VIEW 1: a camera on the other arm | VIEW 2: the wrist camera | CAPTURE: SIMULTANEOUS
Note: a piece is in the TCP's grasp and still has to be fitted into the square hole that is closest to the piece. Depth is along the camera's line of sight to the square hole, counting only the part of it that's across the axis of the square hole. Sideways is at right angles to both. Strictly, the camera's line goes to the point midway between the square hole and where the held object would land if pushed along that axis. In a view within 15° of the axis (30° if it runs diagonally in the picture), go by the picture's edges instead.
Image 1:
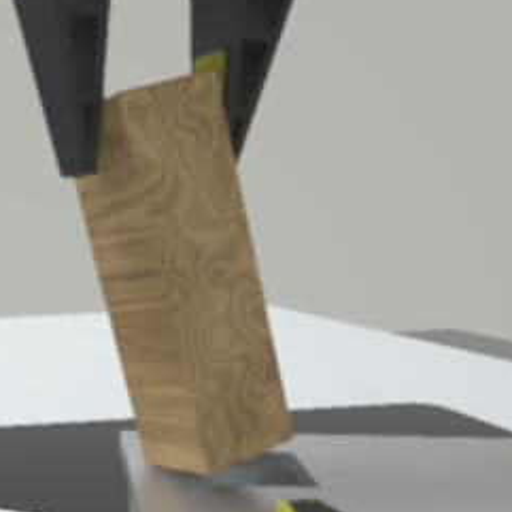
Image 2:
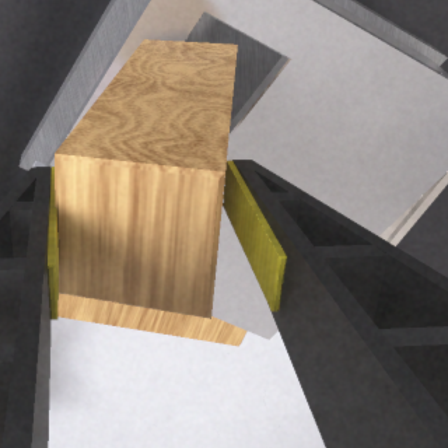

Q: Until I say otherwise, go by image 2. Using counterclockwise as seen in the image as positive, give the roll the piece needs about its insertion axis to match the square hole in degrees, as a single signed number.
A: -29

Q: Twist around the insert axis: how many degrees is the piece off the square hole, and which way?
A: 29°, counterclockwise

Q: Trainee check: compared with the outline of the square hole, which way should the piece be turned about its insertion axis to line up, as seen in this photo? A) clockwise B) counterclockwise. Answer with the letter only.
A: A

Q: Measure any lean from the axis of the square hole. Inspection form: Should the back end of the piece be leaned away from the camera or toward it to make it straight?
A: The back end should be leaned 14° away from the camera.

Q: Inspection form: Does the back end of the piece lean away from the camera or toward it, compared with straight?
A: The back end leans 14° toward the camera.

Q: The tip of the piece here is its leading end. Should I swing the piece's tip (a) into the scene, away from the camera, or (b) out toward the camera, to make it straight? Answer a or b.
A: b

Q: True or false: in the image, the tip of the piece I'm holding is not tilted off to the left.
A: True

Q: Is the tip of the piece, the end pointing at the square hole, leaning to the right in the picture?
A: Yes

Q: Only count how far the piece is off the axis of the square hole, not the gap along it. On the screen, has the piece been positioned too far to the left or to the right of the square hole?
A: It has been positioned too far to the left.

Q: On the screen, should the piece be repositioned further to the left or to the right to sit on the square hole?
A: It should be repositioned further to the right.
